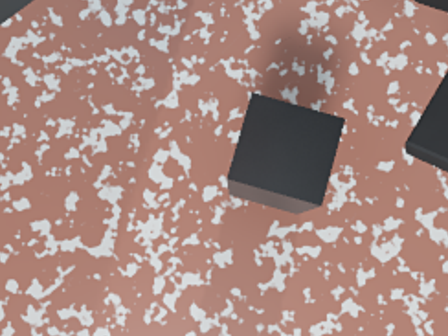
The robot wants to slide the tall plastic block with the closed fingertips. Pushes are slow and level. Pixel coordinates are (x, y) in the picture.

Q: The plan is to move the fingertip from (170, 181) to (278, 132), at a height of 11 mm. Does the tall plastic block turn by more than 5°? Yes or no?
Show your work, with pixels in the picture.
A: In the picture, it goes mostly right.
The center of mass is at (278, 162). Projected to the push's height, it's at (273, 169).
The push's line passes above the center of mass.
Pushing right, above the center of mass, turns it clockwise.
Answer: Yes
